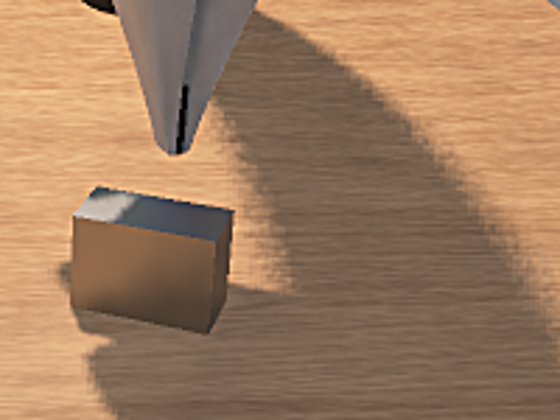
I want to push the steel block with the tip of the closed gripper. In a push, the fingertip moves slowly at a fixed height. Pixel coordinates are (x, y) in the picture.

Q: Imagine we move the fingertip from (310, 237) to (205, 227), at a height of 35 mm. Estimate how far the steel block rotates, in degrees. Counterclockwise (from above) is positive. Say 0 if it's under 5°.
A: 0
